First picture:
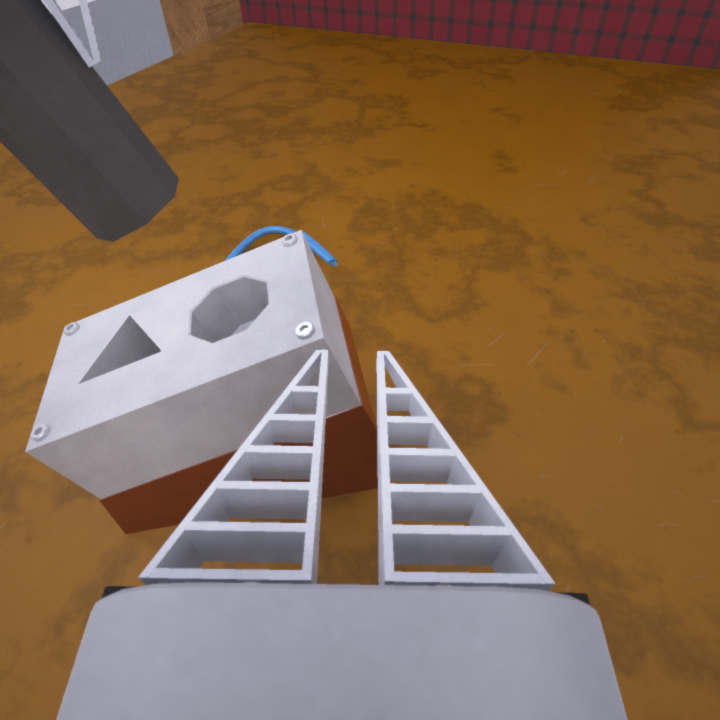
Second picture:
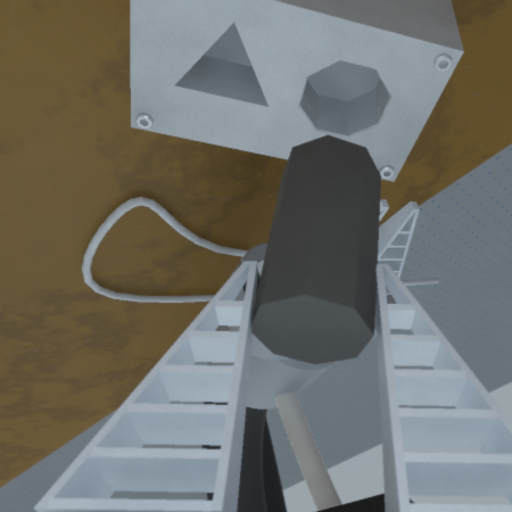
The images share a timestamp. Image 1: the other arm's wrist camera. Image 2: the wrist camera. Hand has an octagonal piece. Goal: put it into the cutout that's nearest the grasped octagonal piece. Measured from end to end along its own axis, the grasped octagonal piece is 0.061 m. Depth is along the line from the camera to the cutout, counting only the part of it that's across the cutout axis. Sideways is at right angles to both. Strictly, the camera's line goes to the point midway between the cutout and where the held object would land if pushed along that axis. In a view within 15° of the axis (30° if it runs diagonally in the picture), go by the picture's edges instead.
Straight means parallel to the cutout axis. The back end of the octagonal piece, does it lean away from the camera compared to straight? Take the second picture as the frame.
No
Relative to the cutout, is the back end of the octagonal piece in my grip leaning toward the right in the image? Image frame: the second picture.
No
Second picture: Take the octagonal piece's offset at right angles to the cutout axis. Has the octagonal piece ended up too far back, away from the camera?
No
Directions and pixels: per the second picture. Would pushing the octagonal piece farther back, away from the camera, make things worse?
No
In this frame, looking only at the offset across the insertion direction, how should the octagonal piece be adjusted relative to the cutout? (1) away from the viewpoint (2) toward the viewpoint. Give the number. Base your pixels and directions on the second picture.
1
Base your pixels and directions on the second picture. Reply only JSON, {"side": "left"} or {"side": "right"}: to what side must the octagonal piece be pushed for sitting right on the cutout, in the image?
{"side": "right"}
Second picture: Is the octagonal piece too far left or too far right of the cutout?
left
